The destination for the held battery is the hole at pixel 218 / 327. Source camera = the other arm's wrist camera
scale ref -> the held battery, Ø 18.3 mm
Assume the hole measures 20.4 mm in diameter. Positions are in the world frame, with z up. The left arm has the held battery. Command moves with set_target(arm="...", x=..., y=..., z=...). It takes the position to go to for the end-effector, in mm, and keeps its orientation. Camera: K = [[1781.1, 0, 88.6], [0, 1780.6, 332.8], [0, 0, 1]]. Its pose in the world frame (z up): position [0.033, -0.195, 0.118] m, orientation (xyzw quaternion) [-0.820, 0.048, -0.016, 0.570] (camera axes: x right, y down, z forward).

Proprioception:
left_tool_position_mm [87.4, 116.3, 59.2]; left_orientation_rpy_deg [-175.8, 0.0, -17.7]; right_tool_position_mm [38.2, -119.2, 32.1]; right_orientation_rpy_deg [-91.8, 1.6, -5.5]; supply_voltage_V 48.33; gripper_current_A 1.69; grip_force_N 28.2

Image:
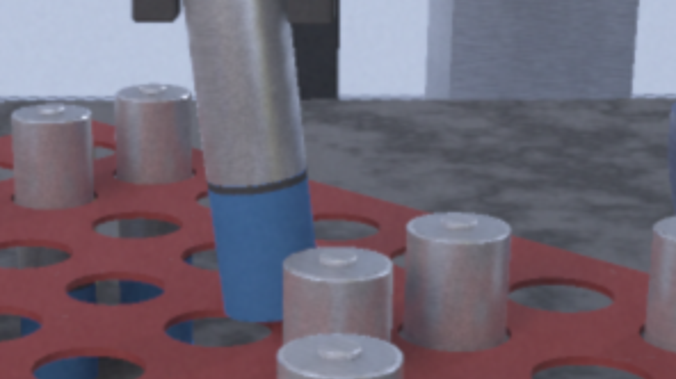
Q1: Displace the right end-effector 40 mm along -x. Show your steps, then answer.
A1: Now at [38.2, -119.2, 32.1]
Move by [-40.0, 0.0, 0.0]
x: 38.2 - 40.0 = -1.8
y: -119.2 + 0.0 = -119.2
z: 32.1 + 0.0 = 32.1
=> set_target(arm="right", x=-1.8, y=-119.2, z=32.1)
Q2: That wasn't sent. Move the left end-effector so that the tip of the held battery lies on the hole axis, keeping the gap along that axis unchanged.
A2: set_target(arm="left", x=76.3, y=112.7, z=59.2)
